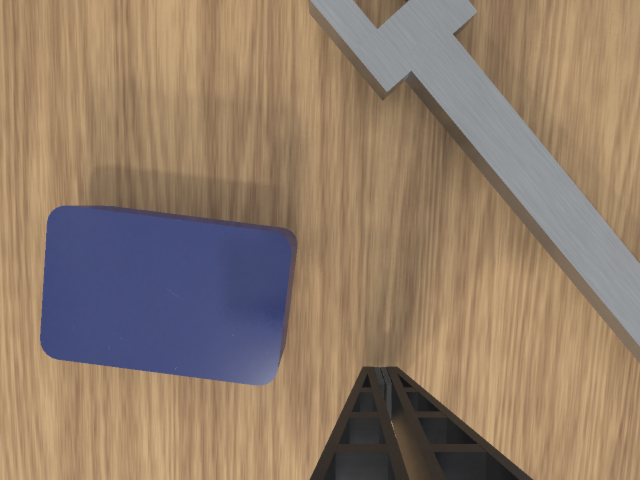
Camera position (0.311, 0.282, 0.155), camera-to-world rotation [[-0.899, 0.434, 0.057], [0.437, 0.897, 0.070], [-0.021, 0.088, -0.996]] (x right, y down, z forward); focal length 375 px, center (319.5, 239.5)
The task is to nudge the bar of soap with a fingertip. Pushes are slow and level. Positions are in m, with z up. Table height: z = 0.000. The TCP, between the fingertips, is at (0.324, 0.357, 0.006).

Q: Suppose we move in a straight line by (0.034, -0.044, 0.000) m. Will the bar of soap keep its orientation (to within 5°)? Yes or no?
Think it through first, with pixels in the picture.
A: The push goes from (379, 383) to (257, 324).
In the picture, it goes mostly left.
The center of mass is at (177, 289). Projected to the push's height, it's at (184, 285).
The push's line passes through the center of mass.
Pushing left, through the center of mass, slides it with almost no turn.
Answer: Yes
